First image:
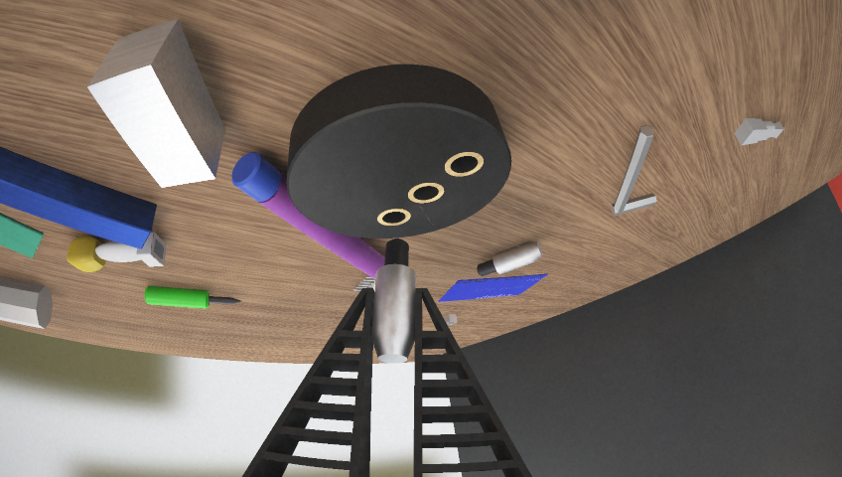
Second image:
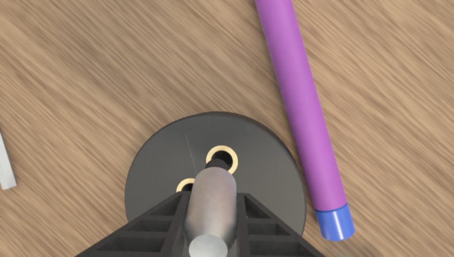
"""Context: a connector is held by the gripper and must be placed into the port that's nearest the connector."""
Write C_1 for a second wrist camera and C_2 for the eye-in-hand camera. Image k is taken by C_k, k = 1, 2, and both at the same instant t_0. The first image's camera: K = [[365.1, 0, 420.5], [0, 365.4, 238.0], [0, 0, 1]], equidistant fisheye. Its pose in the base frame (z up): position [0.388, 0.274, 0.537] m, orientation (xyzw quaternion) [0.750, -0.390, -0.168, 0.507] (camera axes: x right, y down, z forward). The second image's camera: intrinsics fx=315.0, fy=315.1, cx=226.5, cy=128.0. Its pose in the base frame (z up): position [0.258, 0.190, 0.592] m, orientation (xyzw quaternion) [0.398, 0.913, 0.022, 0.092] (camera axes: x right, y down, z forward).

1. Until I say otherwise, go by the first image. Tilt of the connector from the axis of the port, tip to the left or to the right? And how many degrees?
Right, 8°
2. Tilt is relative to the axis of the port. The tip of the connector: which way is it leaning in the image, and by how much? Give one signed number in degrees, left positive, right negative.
-8°
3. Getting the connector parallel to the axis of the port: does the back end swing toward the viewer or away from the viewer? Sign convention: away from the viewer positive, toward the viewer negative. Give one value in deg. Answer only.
+12
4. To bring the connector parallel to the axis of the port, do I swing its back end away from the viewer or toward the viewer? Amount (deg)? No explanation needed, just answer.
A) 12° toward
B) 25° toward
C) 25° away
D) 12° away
D
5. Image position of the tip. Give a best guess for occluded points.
(397, 243)
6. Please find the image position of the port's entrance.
(394, 217)
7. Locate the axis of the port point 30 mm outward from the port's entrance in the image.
(403, 290)
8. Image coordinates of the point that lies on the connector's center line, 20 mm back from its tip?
(395, 289)
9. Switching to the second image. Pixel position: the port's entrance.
(221, 161)
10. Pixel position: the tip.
(216, 168)
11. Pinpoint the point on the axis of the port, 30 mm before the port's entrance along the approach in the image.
(206, 181)
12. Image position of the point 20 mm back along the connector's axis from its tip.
(213, 195)
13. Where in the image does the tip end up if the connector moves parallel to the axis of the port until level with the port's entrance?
(221, 161)
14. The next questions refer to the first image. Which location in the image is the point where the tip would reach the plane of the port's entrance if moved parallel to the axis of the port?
(394, 217)
